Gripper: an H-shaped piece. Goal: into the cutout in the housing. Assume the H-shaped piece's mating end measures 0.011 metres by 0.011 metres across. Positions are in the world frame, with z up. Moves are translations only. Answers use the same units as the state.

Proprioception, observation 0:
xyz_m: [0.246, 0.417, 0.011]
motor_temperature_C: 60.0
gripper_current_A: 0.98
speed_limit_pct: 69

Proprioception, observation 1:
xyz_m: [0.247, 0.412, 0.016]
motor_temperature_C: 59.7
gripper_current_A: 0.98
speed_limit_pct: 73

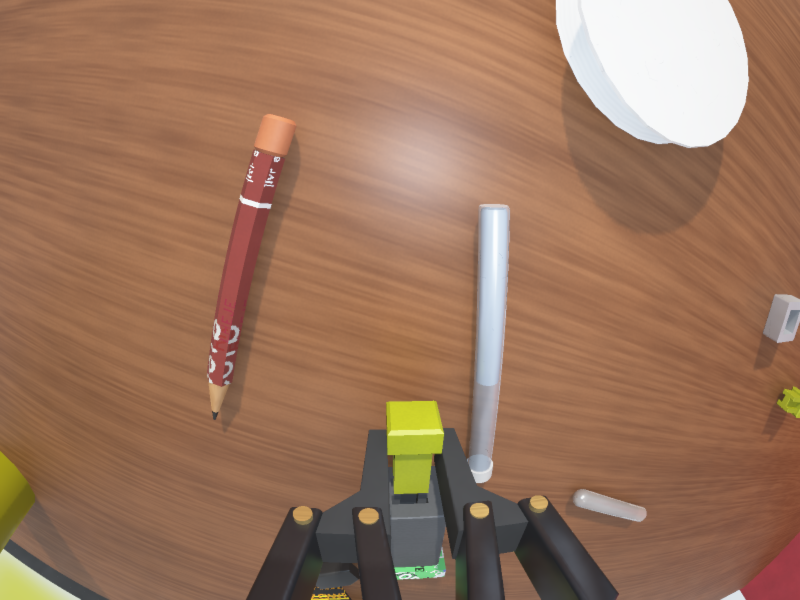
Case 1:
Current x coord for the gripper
0.247 m
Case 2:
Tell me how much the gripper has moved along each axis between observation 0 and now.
[0.001, -0.005, 0.005]
